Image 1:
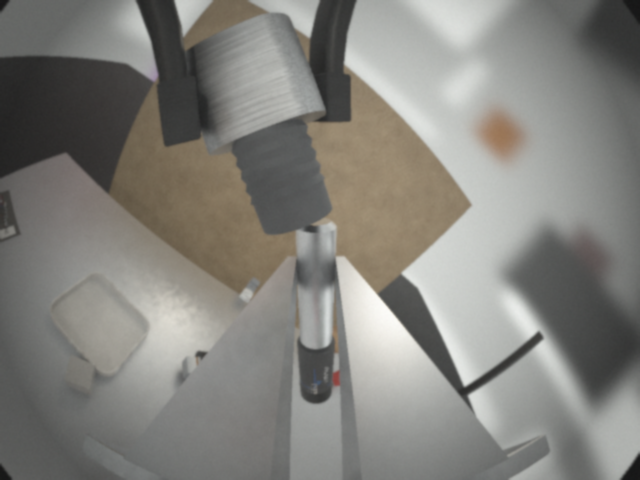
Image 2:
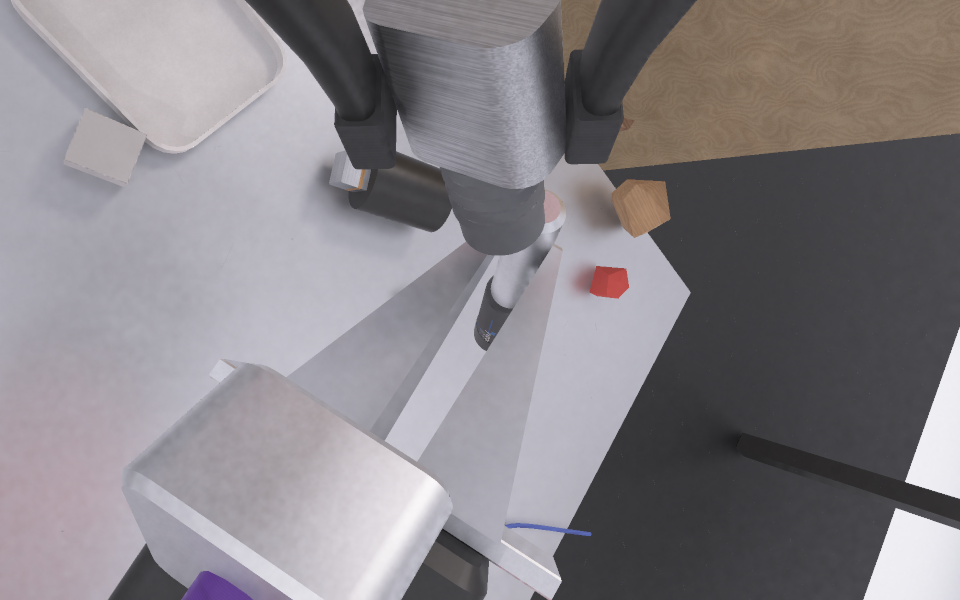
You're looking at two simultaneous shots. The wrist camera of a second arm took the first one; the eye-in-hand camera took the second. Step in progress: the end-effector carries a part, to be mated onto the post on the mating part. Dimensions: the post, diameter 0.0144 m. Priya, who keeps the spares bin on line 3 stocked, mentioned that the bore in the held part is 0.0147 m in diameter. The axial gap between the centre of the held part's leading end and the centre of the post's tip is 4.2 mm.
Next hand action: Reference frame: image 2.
Tilt the part's tail end 17° to the right and 5° toward the viewer, pivoting on its leading end. Move the part 8 mm to the right and 11 mm away from the viewer. Then slide it straight on.
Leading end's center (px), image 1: (298, 219)
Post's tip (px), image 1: (316, 220)
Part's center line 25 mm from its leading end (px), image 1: (269, 138)
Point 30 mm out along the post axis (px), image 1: (316, 133)
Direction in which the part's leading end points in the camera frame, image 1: [0.31, 0.89, 0.33]
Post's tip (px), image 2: (541, 206)
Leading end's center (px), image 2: (503, 222)
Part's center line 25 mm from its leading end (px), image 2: (487, 147)
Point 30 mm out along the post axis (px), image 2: (569, 132)
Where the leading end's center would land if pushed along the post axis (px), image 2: (500, 230)
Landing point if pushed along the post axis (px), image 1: (298, 232)
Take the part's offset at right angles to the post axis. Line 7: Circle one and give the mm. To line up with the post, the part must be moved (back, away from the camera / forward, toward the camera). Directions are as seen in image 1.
Back, away from the camera, 13 mm
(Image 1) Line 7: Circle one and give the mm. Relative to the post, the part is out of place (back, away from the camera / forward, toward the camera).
Forward, toward the camera, 13 mm
